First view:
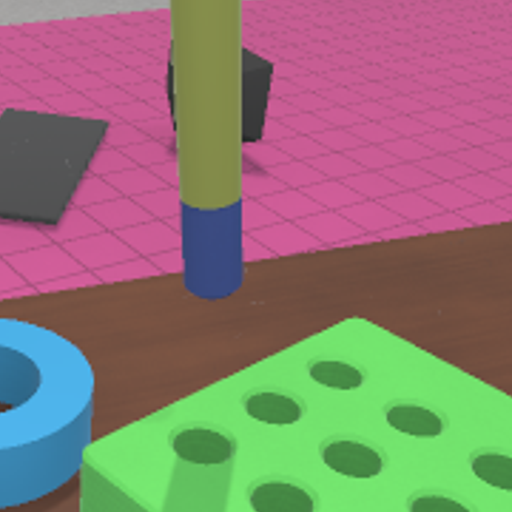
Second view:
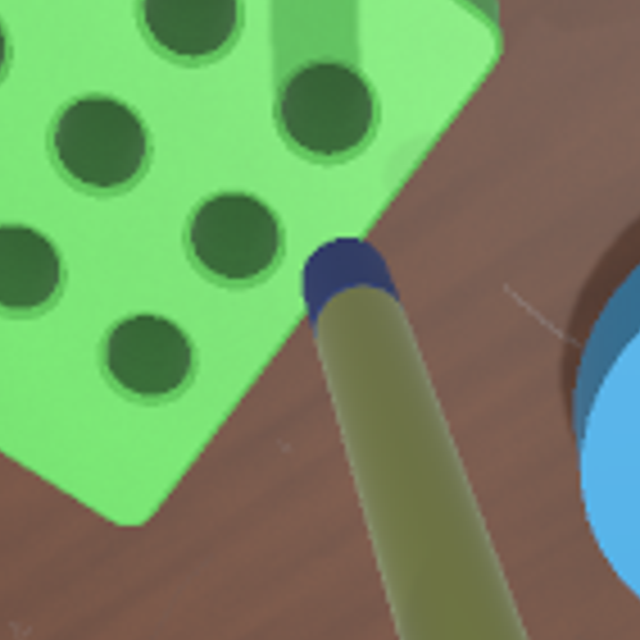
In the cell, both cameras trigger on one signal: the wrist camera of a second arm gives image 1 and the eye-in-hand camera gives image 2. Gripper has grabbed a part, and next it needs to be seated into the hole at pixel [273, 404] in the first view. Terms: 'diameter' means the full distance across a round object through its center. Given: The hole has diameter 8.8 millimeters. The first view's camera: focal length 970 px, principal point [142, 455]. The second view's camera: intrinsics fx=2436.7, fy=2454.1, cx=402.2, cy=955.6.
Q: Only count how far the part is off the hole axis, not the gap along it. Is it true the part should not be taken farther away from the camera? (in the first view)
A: No
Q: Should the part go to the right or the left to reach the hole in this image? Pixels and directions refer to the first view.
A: The right
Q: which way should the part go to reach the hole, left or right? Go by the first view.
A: right
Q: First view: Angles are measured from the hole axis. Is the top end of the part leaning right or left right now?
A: Left
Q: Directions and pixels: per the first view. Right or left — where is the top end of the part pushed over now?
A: It is pushed over to the left.
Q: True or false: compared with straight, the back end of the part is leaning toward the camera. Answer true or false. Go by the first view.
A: true
